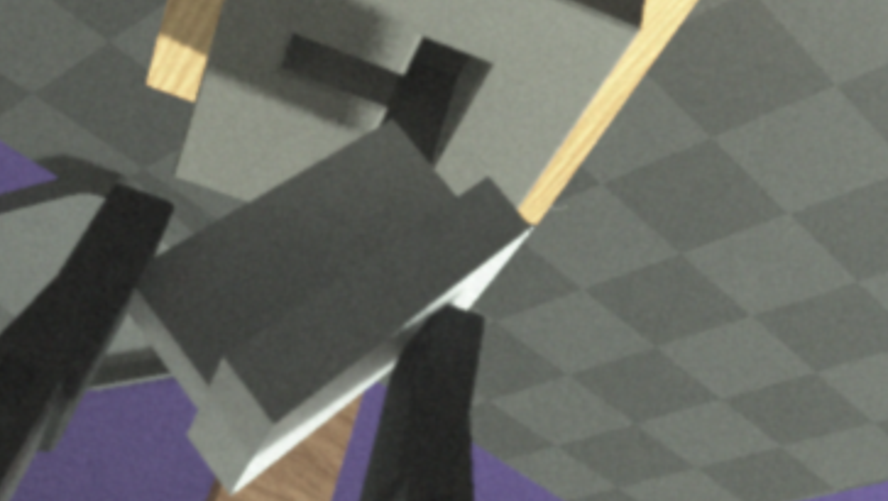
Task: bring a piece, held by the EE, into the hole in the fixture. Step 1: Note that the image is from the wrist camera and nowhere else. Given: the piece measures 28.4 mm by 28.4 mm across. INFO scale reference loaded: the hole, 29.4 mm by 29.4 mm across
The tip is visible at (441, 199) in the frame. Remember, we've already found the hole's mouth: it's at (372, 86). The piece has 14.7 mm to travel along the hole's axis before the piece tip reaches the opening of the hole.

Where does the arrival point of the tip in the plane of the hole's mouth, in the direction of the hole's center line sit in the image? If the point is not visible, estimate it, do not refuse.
(461, 128)
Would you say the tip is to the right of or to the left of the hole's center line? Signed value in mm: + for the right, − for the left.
16
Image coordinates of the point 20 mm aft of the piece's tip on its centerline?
(338, 269)
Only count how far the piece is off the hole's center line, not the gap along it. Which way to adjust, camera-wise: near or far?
Near.
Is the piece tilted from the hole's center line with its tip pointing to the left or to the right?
Right
